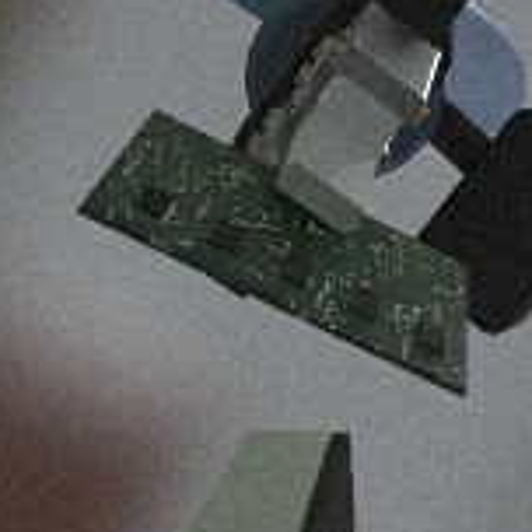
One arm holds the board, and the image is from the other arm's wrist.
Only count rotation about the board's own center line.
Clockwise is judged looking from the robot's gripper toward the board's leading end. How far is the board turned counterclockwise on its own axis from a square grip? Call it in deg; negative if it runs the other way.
-9

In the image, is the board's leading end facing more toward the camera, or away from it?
toward

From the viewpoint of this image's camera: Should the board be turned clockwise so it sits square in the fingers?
yes
